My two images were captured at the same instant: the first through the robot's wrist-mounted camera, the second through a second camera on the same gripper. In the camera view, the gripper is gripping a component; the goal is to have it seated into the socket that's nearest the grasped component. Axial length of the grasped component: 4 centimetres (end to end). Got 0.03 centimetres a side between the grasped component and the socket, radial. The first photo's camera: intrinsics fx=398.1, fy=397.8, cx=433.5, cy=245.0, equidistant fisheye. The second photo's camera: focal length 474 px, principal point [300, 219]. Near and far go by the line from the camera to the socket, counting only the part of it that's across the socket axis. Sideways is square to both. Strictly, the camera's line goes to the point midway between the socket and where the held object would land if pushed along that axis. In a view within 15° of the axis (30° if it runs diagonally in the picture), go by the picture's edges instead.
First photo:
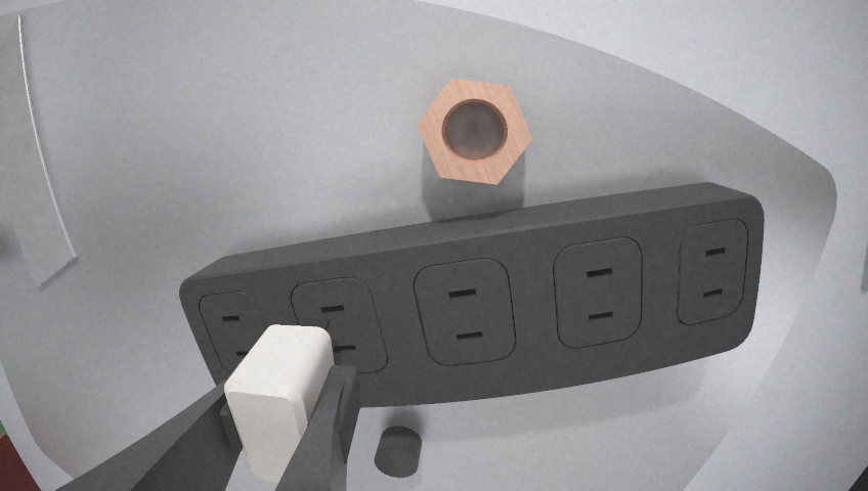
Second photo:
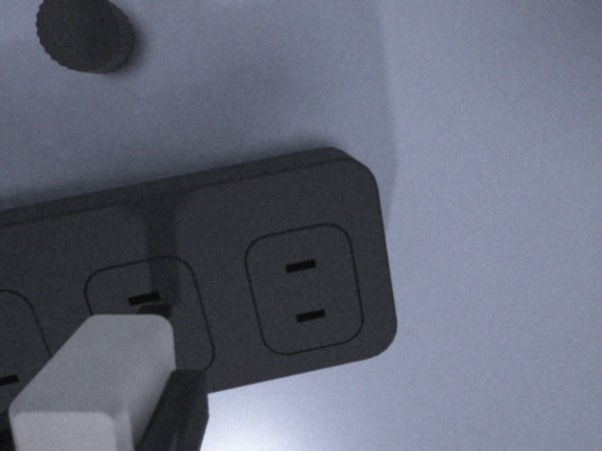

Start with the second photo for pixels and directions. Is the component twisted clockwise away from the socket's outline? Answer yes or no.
Yes
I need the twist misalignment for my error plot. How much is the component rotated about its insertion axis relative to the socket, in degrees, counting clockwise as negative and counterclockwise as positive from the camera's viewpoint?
-10.4°
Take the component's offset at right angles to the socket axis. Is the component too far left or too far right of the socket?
right
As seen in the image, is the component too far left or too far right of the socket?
Too far right
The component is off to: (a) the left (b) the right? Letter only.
b
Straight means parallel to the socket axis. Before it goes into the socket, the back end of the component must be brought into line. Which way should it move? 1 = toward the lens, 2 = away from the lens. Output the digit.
1
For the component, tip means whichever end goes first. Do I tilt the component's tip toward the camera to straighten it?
No.
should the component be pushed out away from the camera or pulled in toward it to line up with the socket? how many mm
pushed out away from the camera, 1.7 mm
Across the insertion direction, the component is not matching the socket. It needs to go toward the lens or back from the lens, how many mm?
Back from the lens, 1.7 mm.
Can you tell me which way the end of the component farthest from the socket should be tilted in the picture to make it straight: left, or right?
Right
